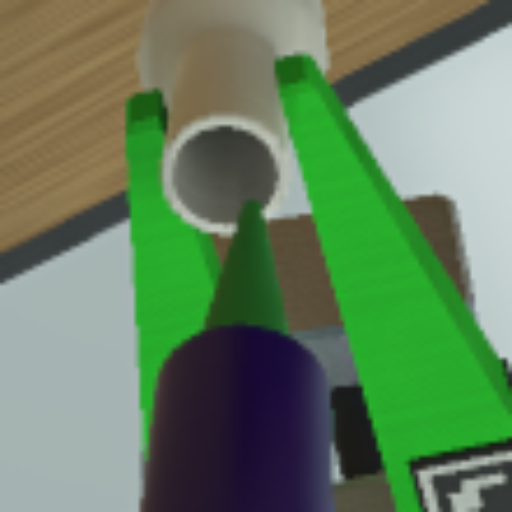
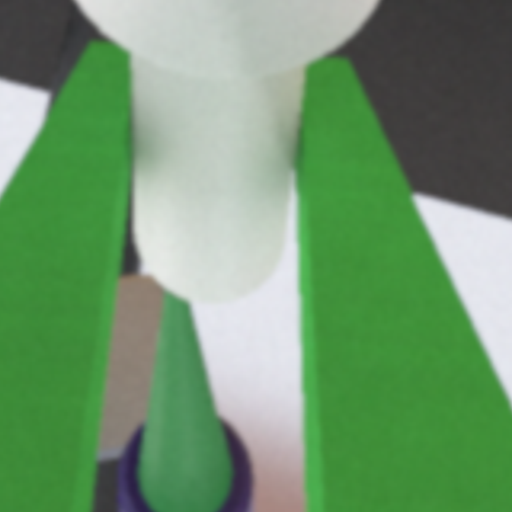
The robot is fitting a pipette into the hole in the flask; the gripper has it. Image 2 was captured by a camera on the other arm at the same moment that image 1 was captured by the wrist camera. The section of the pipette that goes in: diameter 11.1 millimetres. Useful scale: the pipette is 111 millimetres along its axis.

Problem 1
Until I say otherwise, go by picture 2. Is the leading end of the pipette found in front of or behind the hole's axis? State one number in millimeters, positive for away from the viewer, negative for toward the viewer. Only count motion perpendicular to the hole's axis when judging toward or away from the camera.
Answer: 0.1

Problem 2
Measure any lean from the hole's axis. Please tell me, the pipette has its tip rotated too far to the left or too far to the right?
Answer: Too far to the left.

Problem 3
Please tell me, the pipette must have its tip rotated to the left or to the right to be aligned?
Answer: To the right.

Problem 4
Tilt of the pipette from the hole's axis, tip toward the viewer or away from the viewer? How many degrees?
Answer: away, 7 degrees

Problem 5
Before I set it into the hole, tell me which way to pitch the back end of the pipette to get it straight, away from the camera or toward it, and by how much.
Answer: Away from the camera by 7°
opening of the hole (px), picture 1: [225, 175]
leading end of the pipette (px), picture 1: [252, 207]
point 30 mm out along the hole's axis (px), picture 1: [218, 284]
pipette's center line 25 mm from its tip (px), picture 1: [245, 334]
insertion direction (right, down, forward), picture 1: [0.07, -0.35, 0.93]
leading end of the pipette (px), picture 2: [176, 285]
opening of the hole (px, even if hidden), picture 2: [210, 227]
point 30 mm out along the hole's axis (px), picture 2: [204, 371]
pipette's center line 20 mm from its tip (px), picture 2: [181, 398]
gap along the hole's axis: 11.8 mm
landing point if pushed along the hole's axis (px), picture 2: [177, 224]
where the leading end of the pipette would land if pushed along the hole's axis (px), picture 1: [253, 168]
